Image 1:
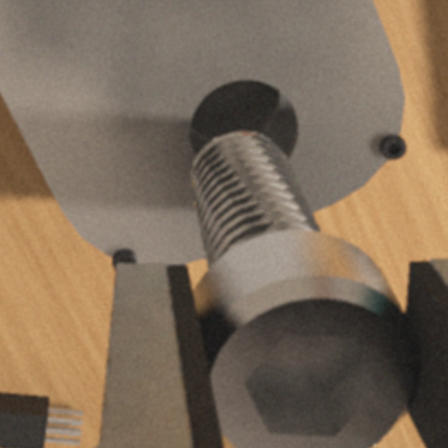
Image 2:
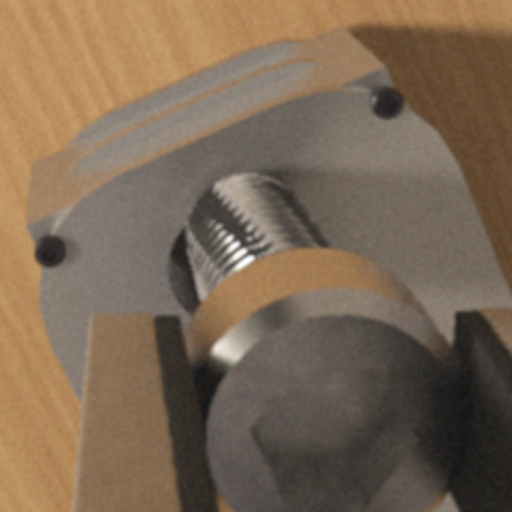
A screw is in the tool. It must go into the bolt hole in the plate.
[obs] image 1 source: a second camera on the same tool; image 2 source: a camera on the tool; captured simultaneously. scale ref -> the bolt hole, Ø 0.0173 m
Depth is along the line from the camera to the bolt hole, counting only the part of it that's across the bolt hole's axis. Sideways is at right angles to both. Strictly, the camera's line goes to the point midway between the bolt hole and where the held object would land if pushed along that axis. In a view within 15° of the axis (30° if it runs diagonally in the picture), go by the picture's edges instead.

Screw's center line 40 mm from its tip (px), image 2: (313,386)
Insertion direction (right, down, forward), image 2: [-0.04, -0.19, 0.98]
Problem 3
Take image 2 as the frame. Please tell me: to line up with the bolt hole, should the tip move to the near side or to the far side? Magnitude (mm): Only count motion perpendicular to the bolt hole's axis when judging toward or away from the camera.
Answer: Far side, 5.4 mm
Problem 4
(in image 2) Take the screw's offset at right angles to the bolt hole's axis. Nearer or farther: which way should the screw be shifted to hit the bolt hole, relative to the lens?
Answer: Farther
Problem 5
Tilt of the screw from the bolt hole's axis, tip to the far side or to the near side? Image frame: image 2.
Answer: Far side
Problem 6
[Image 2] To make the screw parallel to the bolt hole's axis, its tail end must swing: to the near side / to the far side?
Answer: Far side
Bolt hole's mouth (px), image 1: (244,131)
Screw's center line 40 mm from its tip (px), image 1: (293,335)
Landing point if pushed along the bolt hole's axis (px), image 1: (236,167)
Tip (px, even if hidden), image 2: (246,230)
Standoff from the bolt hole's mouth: 2.8 mm
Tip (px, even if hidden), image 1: (239,175)
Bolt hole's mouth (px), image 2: (234,266)
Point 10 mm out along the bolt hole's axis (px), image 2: (246,301)
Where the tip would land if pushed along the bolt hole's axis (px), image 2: (243,222)
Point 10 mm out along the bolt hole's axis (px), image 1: (254,157)
